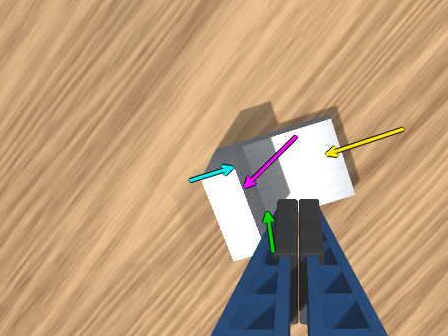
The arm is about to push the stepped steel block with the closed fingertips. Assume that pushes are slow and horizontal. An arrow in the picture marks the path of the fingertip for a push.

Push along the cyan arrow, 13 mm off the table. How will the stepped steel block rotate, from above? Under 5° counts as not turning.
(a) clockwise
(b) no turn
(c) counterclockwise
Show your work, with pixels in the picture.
The push goes from [190, 180] to [231, 167].
In the picture, it goes mostly right.
The center of mass is at [263, 185].
The push's line passes above the center of mass.
Pushing right, above the center of mass, turns it clockwise.
Answer: a
